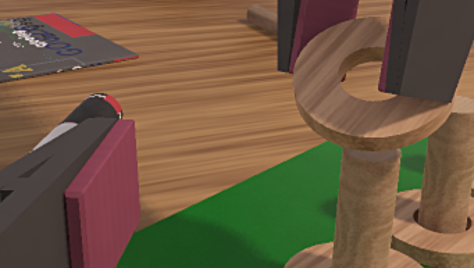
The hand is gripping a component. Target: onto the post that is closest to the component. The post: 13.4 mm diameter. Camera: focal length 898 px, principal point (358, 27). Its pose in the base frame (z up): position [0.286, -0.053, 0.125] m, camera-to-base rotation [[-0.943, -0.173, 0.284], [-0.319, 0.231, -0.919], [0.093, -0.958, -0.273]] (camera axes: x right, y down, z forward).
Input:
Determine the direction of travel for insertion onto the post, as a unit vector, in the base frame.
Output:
[0.00, 0.00, -1.00]
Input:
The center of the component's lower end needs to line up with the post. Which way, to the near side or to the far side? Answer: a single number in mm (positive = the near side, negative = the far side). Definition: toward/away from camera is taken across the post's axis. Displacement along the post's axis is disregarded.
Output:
0.8
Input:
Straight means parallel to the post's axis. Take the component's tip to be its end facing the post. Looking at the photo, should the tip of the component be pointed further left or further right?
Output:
It should be pointed further left.
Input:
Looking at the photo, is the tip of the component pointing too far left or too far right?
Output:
It's pointing too far right.
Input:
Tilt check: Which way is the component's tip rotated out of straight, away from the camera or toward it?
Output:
The tip is rotated 29° away from the camera.
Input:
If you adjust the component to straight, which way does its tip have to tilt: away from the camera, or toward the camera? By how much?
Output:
Toward the camera, 29 degrees
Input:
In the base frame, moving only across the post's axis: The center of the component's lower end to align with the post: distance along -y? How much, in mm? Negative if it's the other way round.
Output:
-0.6
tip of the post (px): (372, 149)
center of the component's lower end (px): (375, 87)
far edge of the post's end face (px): (373, 137)
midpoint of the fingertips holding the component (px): (359, 86)
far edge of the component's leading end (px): (377, 31)
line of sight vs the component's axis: 42°
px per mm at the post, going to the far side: 1.8
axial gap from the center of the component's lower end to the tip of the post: 14.5 mm
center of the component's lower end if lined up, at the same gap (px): (378, 89)
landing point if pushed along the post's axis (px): (369, 147)
